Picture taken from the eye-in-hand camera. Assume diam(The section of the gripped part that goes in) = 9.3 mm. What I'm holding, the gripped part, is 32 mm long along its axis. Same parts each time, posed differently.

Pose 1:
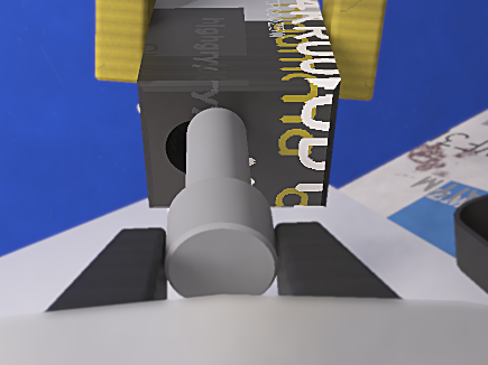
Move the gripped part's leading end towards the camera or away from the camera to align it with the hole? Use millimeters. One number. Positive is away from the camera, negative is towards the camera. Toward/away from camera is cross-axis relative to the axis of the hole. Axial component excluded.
2.8

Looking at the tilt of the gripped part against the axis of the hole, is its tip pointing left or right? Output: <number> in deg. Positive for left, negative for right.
2

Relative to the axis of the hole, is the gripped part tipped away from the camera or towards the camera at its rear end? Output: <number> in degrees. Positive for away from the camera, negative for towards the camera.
1
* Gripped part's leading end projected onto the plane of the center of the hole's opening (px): (216, 133)
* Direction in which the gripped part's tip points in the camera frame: [-0.02, -0.67, 0.74]

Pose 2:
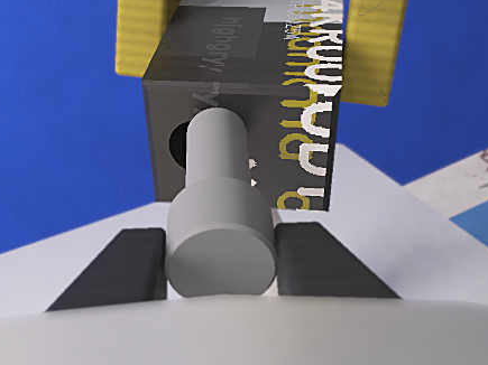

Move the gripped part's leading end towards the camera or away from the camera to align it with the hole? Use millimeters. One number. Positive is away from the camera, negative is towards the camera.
4.4

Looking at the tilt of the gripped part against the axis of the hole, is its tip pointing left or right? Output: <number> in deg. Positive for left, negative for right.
9

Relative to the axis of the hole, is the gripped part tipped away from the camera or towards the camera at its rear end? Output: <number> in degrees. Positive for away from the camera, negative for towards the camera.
-3
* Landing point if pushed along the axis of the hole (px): (218, 128)
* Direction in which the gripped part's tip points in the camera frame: [-0.02, -0.67, 0.74]

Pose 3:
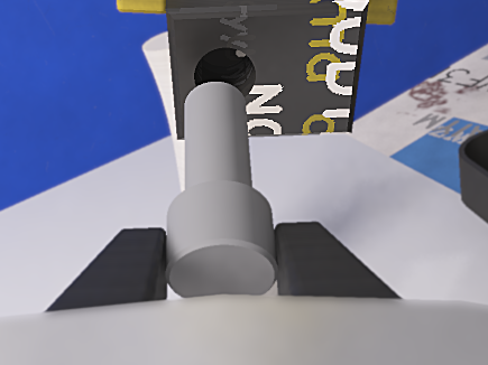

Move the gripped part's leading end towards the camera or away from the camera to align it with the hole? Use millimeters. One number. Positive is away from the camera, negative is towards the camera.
0.1

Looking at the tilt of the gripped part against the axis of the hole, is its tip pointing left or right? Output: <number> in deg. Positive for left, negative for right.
0

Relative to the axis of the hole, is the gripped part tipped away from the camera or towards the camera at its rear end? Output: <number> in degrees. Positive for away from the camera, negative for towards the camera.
8
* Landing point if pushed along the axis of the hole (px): (214, 76)
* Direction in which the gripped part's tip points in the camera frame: [-0.03, -0.81, 0.59]

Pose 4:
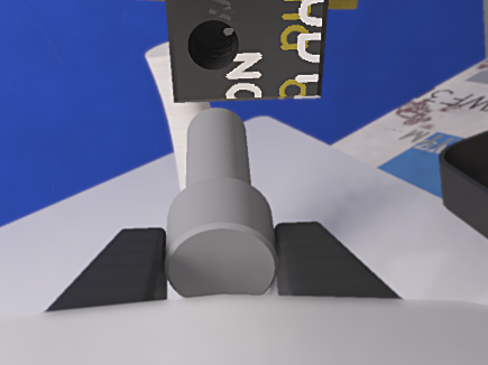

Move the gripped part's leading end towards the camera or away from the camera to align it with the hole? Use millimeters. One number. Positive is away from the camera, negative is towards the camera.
0.0

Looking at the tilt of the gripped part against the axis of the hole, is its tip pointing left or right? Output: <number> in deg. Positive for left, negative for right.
0

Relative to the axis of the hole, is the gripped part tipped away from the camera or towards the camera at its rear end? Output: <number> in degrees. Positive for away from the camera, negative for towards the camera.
0
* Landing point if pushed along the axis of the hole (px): (213, 45)
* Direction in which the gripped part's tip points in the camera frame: [-0.02, -0.67, 0.74]

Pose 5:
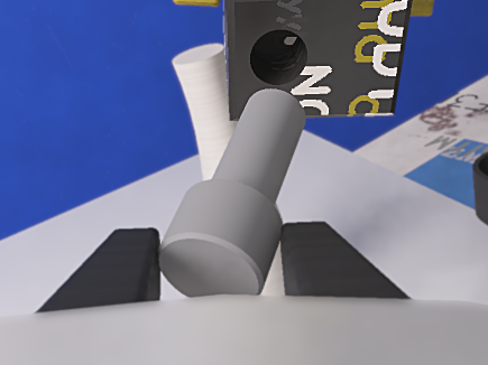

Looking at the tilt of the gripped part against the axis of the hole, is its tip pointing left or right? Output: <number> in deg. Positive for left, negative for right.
-21

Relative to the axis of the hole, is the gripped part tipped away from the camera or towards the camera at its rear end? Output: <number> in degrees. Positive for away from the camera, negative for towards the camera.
5
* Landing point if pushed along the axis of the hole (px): (265, 59)
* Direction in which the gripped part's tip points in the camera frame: [0.30, -0.75, 0.58]

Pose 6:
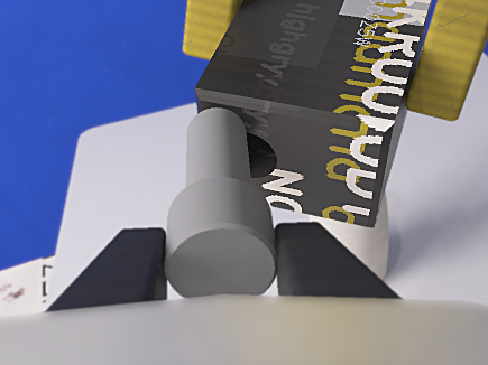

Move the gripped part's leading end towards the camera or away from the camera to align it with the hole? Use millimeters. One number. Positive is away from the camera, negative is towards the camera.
3.3

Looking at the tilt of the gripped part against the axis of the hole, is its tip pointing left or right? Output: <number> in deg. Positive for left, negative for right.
15

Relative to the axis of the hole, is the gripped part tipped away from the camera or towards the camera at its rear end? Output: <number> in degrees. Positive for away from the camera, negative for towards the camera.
-20
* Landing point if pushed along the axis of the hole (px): (221, 126)
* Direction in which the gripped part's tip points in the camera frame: [-0.02, -0.67, 0.74]
